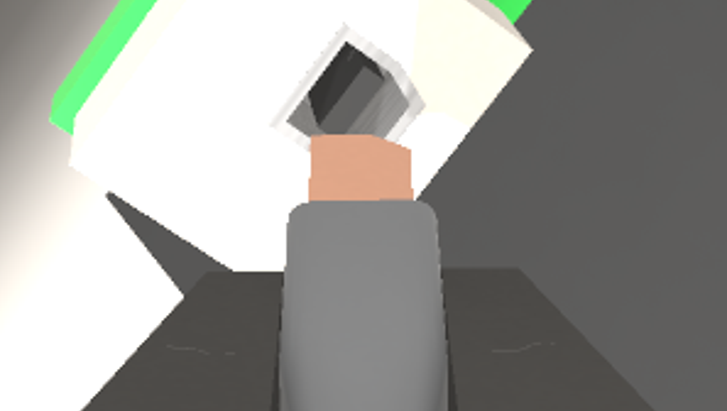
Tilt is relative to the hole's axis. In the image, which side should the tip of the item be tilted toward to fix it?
Left

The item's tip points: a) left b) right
b

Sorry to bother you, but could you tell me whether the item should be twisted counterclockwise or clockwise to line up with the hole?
Clockwise

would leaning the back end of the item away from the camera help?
no

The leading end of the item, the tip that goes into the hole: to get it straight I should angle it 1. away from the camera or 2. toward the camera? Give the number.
1

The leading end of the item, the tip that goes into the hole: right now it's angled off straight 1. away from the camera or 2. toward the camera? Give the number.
2

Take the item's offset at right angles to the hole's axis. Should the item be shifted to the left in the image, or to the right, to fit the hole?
It should be shifted to the right.

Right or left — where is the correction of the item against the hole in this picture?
Right

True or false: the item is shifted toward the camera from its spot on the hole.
False

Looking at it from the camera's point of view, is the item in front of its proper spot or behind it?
behind
